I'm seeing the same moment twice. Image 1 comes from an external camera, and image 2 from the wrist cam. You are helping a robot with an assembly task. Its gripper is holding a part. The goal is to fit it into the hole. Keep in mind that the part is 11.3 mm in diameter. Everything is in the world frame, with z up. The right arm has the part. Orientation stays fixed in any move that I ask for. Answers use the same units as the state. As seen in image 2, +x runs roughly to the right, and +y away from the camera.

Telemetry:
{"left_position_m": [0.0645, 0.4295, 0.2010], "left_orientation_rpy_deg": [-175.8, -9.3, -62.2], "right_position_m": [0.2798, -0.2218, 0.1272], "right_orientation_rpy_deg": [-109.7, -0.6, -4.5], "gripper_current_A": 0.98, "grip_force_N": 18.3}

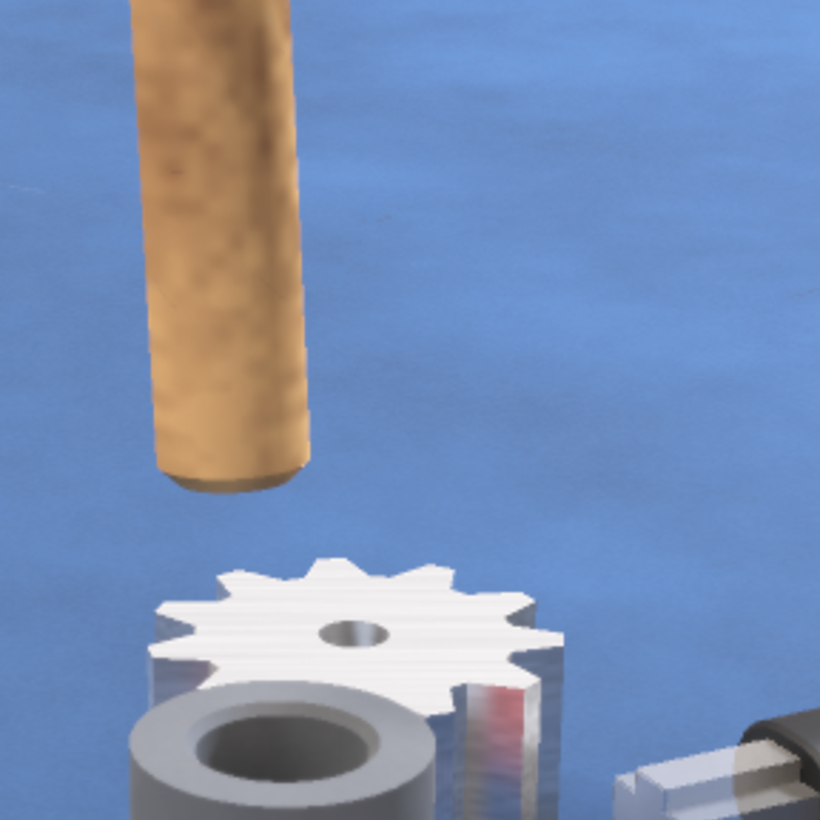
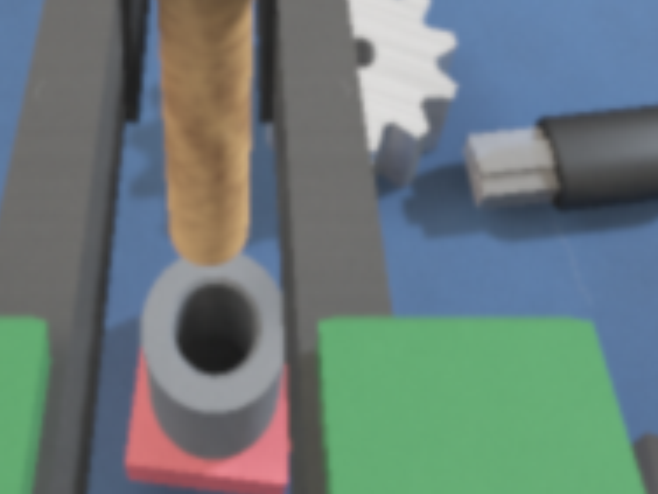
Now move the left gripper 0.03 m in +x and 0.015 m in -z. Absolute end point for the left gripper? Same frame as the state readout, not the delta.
[0.0945, 0.4295, 0.1860]
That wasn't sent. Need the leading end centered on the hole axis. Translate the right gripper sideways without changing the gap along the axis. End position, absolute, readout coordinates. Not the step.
[0.2803, -0.2291, 0.1272]
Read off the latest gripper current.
0.98 A
